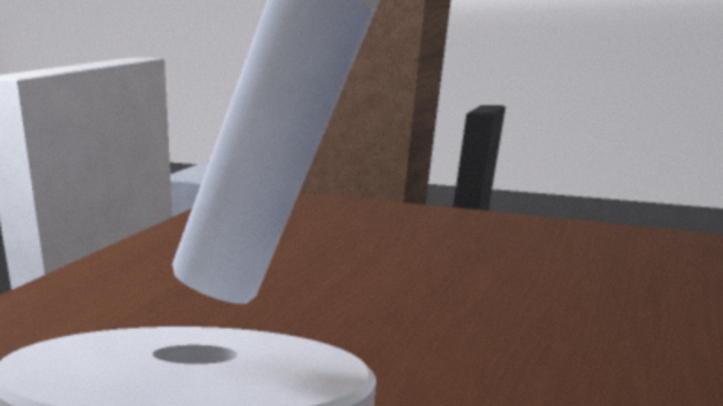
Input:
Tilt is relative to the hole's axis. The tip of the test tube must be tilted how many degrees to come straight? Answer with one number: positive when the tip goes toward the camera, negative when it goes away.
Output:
+8°

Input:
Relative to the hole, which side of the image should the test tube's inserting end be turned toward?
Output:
Right

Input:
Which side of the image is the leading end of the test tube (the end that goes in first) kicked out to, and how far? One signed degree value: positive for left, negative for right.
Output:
20°

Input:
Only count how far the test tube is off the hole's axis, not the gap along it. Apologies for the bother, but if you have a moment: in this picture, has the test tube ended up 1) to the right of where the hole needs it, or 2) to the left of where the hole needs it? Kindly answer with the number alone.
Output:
1

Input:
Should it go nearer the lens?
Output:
No
